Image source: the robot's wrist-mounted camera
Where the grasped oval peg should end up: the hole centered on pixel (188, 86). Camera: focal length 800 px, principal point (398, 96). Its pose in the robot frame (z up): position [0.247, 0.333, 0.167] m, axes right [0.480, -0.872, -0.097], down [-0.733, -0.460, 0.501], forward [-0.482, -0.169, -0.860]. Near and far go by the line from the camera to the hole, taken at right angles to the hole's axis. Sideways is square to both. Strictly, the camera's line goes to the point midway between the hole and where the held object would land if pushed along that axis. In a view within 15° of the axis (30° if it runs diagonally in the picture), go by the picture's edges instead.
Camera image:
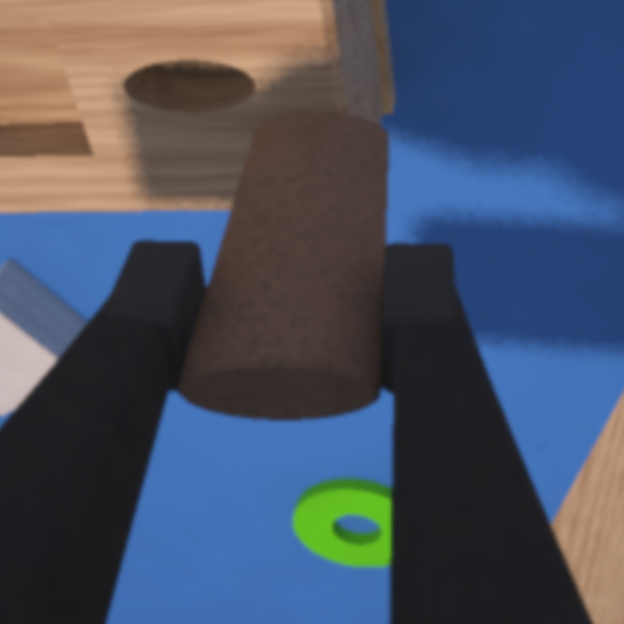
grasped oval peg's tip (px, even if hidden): (321, 135)
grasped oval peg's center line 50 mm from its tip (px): (285, 354)
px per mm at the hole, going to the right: 5.7
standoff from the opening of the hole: 2.3 mm
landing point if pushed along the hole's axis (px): (324, 128)

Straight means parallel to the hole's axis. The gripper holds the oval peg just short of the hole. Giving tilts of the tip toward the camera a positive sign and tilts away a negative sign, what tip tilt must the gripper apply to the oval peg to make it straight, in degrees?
+2°

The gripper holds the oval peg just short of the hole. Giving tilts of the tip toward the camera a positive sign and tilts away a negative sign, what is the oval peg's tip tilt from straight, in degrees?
-2°

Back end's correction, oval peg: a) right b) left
b

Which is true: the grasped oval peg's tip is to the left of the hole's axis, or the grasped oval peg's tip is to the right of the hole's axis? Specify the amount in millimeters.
right, 24.9 mm

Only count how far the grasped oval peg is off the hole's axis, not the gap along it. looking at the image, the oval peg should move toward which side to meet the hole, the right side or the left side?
the left side

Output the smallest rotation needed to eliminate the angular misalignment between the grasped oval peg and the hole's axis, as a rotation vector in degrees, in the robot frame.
[-4, -3, 0]

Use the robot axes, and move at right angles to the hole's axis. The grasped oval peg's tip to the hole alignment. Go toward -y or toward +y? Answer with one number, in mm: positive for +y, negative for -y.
24.7

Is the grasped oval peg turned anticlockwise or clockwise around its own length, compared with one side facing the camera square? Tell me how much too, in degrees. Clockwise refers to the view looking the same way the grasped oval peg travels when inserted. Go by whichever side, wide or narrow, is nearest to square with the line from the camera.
anticlockwise, 10 degrees

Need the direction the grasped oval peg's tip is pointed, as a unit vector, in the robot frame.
[-0.04, 0.08, -1.00]

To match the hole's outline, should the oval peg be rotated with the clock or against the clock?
against
